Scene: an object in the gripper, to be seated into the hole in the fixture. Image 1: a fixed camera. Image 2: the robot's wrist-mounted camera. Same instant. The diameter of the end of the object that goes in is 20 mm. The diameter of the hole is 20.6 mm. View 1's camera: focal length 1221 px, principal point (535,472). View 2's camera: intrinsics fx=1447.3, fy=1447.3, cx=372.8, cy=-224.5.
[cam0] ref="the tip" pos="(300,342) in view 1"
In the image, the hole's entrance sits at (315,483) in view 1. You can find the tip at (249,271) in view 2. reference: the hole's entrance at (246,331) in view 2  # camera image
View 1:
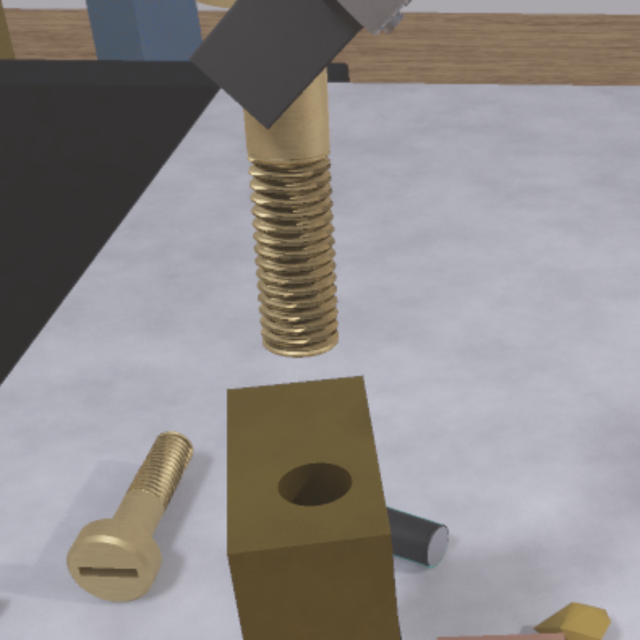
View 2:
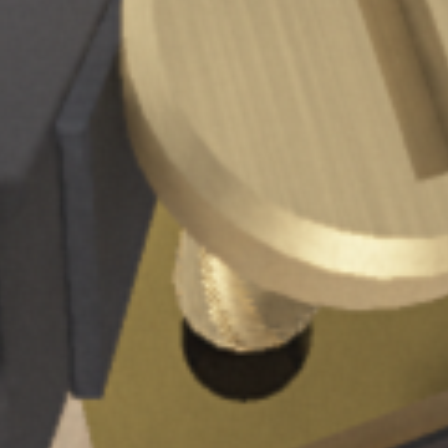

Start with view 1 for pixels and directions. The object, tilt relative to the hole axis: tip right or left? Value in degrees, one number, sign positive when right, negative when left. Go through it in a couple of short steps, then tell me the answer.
Tip at (300,342)
50 mm back along its center line: (288,148)
If it were straight, that would be at (277,154)
The difference has a component of 12.3 px right
At about 4.34 px/mm, that's 12.3 / 4.34 = 2.8 mm
Its top leans asin(2.8 / 50) = 3° that way, so its tip points left
Answer: -3

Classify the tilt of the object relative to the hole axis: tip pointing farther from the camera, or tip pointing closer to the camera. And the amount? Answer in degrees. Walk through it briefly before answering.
Tip at (300,342)
50 mm back along its center line: (288,148)
If it were straight, that would be at (277,154)
The difference has a component of 6.3 px farther from the camera
At about 1.54 px/mm, that's 6.3 / 1.54 = 4.1 mm
Its top leans asin(4.1 / 50) = 5° that way, so its tip points closer to the camera
Answer: 5° closer
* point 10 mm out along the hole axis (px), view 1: (311,454)
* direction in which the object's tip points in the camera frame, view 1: [-0.04, 0.86, 0.50]
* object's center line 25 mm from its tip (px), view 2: (271,227)
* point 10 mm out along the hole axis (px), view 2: (247,318)
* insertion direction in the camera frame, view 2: [-0.08, 0.52, 0.85]
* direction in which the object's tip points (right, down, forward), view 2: [-0.18, 0.49, 0.85]
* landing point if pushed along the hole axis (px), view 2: (246,338)
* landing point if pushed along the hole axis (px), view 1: (318,484)

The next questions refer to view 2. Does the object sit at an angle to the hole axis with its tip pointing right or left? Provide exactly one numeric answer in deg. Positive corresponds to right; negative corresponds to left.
-6

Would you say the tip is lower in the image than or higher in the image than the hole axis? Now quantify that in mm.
1.0 mm lower
